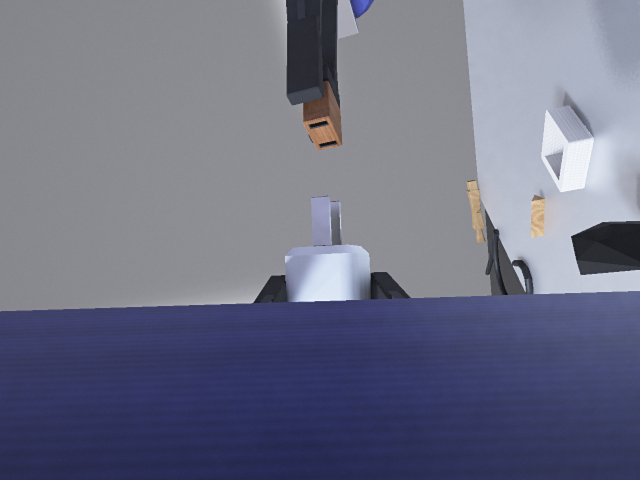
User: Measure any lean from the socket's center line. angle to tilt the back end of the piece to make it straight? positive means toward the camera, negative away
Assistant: +21°
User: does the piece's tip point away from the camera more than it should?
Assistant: no
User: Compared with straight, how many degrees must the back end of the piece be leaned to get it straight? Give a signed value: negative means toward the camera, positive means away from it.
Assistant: -21°
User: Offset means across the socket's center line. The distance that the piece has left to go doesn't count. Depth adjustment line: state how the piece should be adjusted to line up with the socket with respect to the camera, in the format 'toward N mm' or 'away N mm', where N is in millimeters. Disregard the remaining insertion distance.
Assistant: away 5.2 mm
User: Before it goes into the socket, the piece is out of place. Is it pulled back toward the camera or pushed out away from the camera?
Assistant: Pulled back
